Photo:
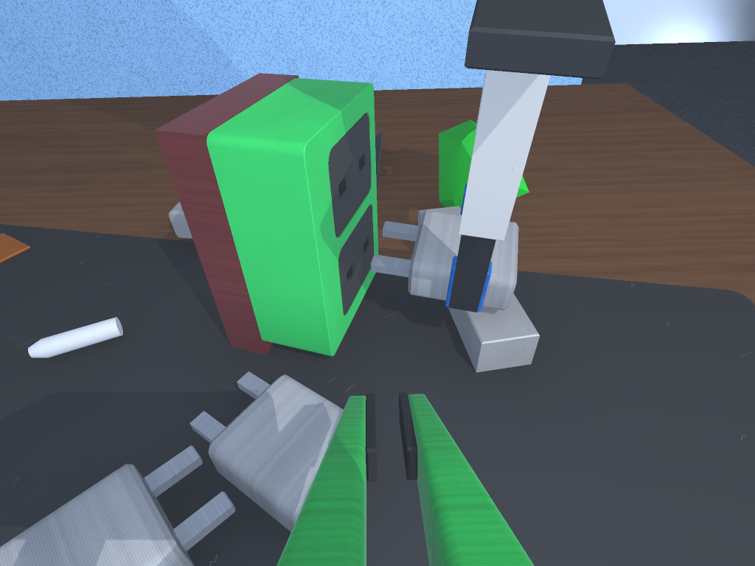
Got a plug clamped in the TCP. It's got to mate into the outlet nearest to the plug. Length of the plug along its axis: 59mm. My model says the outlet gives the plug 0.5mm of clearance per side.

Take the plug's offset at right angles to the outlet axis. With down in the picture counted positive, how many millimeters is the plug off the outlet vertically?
-7.4 mm
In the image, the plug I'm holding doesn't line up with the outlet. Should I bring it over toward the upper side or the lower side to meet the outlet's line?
lower
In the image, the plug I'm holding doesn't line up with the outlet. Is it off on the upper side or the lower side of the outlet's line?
upper
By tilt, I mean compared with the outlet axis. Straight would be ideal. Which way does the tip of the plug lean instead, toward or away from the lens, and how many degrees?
Toward the lens, 5°
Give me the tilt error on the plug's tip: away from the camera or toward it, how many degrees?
Toward the camera, 5°
